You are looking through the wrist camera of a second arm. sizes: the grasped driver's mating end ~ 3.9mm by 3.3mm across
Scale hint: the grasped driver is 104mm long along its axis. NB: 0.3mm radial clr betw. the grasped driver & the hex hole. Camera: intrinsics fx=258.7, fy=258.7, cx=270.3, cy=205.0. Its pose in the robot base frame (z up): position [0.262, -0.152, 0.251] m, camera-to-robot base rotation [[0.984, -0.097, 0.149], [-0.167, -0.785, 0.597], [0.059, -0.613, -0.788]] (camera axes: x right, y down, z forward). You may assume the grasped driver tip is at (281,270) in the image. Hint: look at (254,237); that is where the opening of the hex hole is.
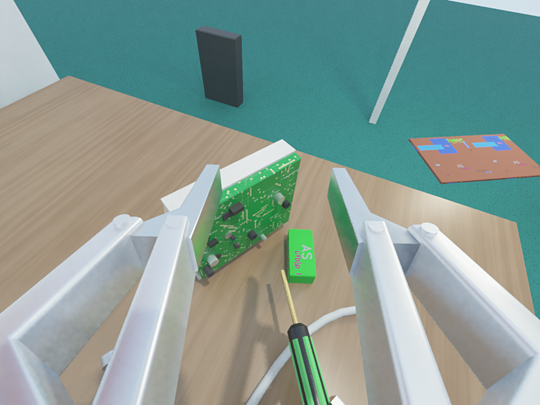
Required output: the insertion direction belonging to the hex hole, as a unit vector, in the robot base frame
[-0.50, 0.87, 0.00]

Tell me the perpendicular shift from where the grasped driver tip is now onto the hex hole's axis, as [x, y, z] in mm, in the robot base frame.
[1.6, 0.9, -2.0]

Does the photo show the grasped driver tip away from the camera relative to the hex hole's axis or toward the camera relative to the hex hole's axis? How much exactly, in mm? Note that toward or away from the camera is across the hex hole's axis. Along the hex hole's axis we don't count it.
Unclear from this view: probably between 5 mm toward and 5 mm away. A closer look or another angle would help.

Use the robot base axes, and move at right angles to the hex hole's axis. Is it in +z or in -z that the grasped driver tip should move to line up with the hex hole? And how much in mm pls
2 mm -z

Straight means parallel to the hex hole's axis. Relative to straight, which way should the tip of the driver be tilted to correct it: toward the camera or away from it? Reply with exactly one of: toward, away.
toward

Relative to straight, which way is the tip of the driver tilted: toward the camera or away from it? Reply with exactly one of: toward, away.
away

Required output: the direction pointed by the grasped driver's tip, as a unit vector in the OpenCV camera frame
[-0.21, -0.75, 0.62]

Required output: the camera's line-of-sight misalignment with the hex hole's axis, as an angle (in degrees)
66.3

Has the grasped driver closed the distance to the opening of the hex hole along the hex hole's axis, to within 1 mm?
No

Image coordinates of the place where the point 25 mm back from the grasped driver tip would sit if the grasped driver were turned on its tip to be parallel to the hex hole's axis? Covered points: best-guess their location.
(303,294)

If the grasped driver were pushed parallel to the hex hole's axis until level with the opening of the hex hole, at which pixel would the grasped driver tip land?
(252,237)
